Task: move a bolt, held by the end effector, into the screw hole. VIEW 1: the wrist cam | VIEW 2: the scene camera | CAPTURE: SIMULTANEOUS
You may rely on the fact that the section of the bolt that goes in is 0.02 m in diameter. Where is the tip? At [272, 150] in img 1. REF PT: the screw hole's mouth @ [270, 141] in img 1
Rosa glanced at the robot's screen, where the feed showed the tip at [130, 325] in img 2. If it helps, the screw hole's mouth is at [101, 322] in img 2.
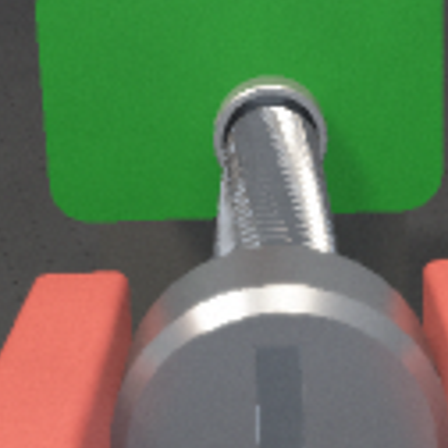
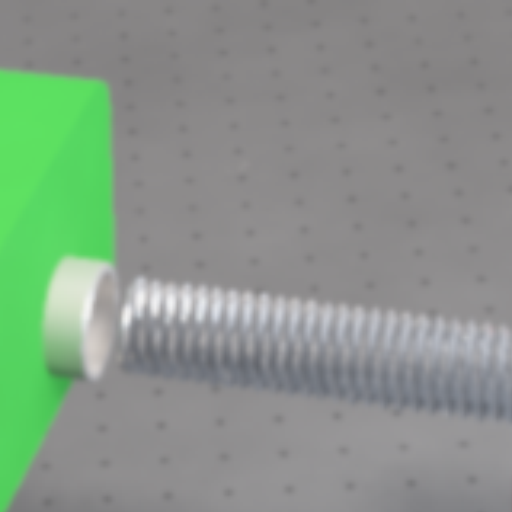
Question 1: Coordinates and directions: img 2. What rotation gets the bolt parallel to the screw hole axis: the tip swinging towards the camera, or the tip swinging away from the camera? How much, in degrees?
towards, 0.3 degrees
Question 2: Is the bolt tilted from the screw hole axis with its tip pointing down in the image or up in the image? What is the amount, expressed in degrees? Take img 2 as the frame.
up, 0.1 degrees
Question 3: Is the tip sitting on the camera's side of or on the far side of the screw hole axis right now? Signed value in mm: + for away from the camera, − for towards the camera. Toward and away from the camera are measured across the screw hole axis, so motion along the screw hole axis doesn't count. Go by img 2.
0.1
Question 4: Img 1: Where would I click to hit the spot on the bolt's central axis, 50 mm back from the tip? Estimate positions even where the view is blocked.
[275, 243]
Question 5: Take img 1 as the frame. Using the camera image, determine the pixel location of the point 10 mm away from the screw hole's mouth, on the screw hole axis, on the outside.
[271, 155]
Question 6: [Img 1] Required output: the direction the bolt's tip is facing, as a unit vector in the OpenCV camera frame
[-0.02, -0.21, 0.98]
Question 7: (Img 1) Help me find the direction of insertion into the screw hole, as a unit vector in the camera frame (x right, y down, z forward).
[-0.03, -0.21, 0.98]
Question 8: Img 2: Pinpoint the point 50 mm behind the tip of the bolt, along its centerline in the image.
[370, 357]
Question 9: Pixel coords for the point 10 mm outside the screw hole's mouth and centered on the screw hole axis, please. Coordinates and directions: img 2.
[148, 328]
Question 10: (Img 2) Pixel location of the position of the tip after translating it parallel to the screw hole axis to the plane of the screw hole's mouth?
[101, 322]
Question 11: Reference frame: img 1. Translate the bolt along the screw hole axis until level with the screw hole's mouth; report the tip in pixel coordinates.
[271, 141]
